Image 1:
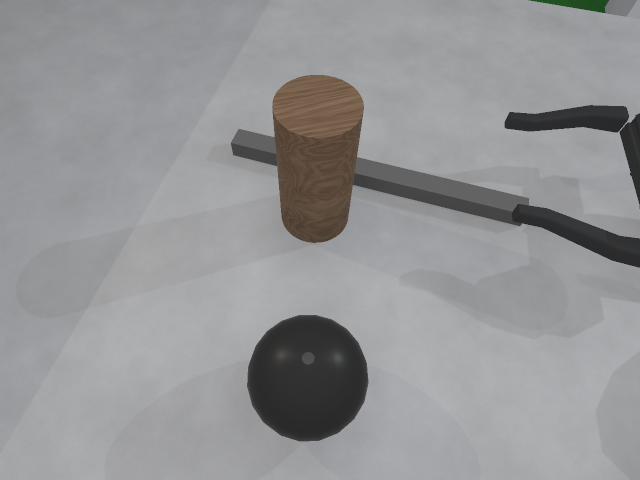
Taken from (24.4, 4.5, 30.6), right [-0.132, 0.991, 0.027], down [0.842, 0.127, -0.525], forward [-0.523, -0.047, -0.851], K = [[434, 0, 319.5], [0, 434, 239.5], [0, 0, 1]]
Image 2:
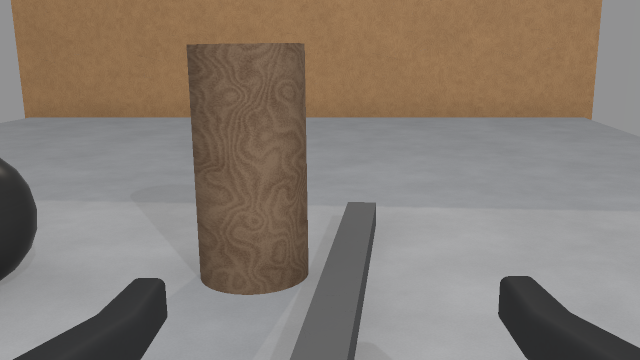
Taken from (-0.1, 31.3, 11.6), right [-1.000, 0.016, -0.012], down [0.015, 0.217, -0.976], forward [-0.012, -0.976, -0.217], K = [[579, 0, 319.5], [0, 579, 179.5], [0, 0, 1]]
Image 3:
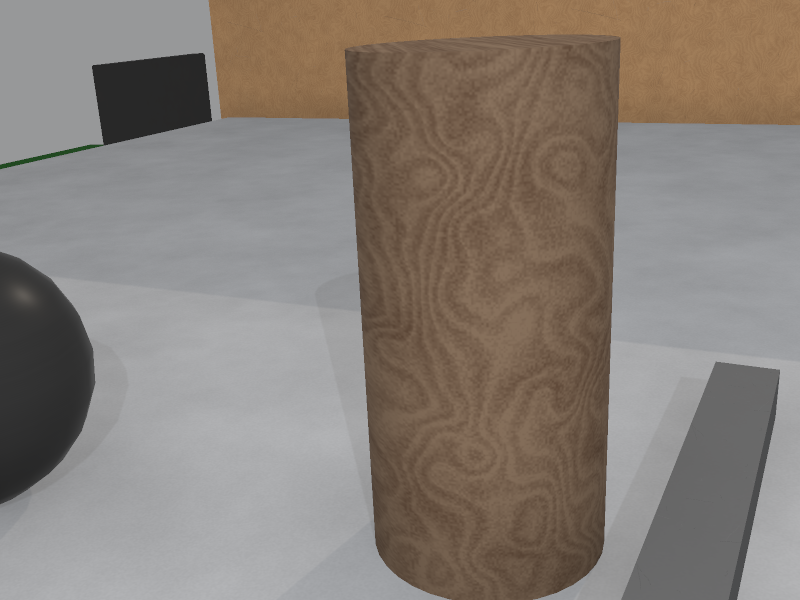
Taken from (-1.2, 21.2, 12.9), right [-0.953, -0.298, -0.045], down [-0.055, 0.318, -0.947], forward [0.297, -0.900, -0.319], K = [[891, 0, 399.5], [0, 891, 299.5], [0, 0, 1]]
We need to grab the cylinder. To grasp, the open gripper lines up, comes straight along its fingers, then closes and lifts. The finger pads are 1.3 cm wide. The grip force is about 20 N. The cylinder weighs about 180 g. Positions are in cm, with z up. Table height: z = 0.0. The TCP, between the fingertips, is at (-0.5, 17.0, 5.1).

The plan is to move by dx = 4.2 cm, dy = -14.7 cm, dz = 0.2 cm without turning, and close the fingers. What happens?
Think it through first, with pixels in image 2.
Open fingertips: (152, 177) and (324, 175)
Their height above the table: 5.4 cm
Way in: clear.
The fingers overlap it by 2.5 cm from their tips.
Width at the pads: 5.6 cm
Once gripped, the pads press on it about 10° from head-on.
Weight: about 180 g
Center of mass: (250, 163)
The pads can hold that.
Answer: It's held firmly, and lifts cleanly.

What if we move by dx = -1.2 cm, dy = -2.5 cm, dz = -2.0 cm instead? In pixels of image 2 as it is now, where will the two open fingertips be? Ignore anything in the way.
(228, 324) and (509, 323)

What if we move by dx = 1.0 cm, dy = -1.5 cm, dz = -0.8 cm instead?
(146, 304) and (446, 302)

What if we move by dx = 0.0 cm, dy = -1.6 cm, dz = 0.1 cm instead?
(180, 273) and (481, 272)
